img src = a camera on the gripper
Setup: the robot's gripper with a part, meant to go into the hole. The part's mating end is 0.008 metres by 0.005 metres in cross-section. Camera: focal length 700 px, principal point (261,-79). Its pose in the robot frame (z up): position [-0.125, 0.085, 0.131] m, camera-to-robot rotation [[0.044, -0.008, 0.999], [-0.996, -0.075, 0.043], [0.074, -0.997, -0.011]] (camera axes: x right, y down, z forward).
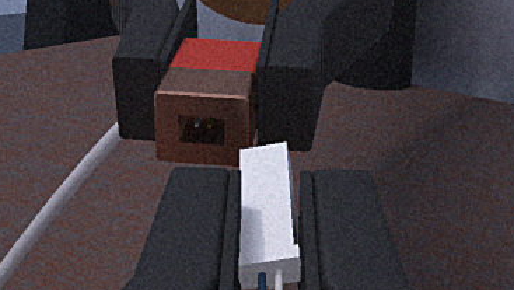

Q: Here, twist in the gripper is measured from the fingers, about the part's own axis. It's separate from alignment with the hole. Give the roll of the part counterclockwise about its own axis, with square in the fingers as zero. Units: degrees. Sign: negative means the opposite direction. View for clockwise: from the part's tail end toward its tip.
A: +11

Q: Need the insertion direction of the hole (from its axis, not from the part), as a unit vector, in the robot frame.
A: [0.97, -0.05, 0.24]

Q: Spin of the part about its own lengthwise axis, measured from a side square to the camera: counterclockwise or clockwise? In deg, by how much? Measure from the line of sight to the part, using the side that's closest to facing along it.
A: 9 degrees counterclockwise

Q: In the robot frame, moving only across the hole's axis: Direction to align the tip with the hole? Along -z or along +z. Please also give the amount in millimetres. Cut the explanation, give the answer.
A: 0.4 mm +z

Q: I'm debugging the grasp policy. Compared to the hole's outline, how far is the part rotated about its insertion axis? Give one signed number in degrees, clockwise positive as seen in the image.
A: -11°

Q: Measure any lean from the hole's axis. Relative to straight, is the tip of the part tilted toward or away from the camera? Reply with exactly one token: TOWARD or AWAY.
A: TOWARD

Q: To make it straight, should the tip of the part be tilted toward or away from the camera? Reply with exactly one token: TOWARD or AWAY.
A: AWAY

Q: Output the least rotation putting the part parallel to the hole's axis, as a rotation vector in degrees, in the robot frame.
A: [3, 14, -8]

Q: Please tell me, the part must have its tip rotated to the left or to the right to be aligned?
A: To the right.

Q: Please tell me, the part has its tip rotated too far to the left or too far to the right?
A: Too far to the left.

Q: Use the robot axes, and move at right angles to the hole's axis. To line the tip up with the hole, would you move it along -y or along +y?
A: +y

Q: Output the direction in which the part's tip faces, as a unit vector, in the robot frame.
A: [0.88, 0.10, 0.46]
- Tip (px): (266,154)
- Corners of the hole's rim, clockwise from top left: (178,115), (224,118), (224,145), (178,142)
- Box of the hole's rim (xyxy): [178, 115, 224, 145]
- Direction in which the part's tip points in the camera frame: [-0.02, -0.48, 0.88]
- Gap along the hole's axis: 4.9 mm
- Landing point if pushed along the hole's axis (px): (268,139)
